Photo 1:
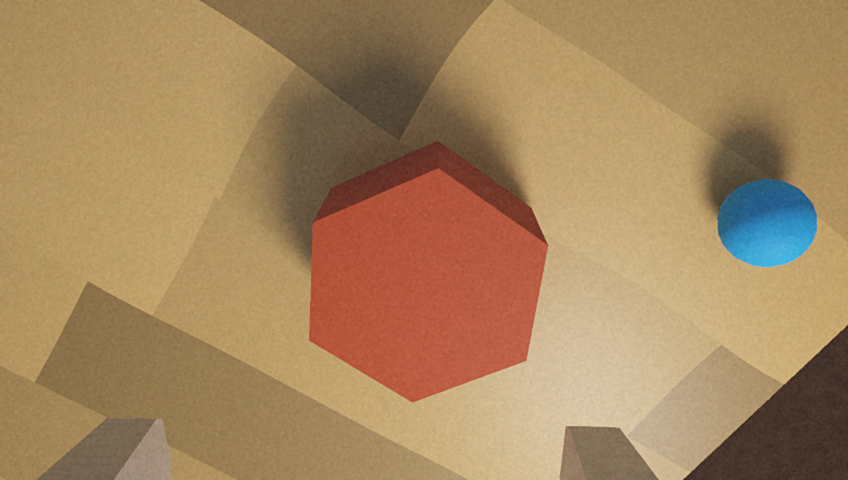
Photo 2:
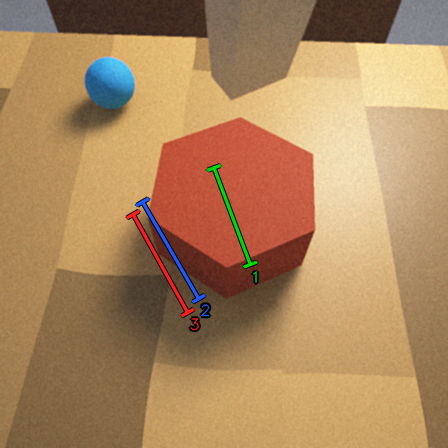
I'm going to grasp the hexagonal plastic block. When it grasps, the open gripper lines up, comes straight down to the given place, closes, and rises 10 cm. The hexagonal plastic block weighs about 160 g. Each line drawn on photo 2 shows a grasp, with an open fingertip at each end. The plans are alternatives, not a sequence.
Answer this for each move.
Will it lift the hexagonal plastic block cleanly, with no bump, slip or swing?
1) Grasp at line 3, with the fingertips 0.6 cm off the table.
No.
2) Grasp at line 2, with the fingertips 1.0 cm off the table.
No.
